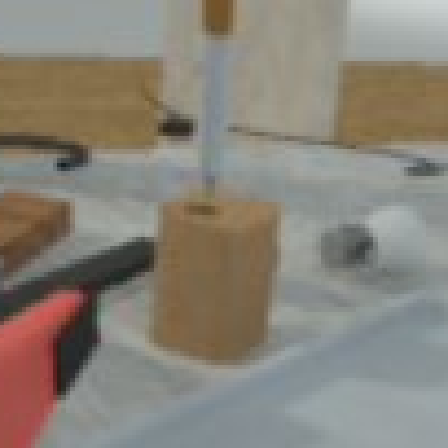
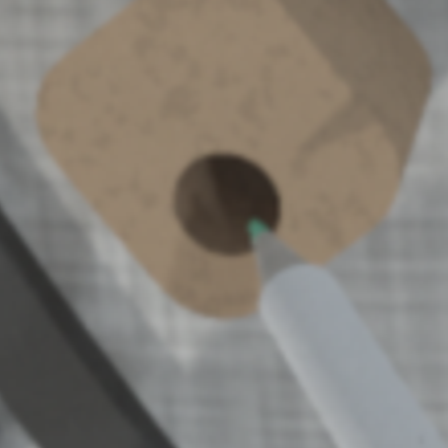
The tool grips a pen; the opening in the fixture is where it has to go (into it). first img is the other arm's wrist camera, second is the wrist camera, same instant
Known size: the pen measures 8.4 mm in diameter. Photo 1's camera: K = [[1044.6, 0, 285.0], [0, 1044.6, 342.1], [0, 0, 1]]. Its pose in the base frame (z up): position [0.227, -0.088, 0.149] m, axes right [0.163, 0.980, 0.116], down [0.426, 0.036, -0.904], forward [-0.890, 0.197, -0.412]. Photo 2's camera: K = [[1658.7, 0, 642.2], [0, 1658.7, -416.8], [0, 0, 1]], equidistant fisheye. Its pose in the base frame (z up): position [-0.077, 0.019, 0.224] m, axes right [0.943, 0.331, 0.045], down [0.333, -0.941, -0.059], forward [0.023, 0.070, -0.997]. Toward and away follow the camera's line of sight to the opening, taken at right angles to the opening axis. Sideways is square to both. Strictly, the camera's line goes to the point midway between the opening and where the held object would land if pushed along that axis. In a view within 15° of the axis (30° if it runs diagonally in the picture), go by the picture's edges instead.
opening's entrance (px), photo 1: (203, 210)
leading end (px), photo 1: (209, 197)
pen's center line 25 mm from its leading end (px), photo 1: (212, 141)
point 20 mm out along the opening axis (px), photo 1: (208, 148)
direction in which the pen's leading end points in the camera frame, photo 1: [-0.09, 0.55, 0.83]
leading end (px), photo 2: (254, 223)
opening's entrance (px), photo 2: (227, 205)
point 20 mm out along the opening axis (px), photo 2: (188, 264)
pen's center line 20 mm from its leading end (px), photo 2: (317, 328)
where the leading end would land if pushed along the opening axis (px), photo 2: (262, 207)
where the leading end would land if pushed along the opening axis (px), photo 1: (208, 214)
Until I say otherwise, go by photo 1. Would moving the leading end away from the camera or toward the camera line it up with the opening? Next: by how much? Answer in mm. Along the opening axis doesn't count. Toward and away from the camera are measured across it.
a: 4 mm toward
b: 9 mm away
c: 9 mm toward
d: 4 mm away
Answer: d
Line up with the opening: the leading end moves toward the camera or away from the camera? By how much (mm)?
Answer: 4 mm away
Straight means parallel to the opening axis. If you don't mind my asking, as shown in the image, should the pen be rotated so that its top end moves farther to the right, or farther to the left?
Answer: Its top end should move 2° farther to the right.
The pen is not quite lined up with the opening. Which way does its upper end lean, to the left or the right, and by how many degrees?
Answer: To the left, 2°
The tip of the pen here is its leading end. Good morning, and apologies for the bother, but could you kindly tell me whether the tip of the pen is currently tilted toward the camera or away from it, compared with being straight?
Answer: Away
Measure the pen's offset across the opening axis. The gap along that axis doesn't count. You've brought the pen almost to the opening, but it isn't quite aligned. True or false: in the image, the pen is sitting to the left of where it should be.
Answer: False
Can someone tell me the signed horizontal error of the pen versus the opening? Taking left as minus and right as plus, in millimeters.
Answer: +2 mm
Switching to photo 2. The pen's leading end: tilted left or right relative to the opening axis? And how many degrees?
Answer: 32° left
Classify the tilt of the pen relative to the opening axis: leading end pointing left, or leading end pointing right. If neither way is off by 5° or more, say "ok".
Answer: left
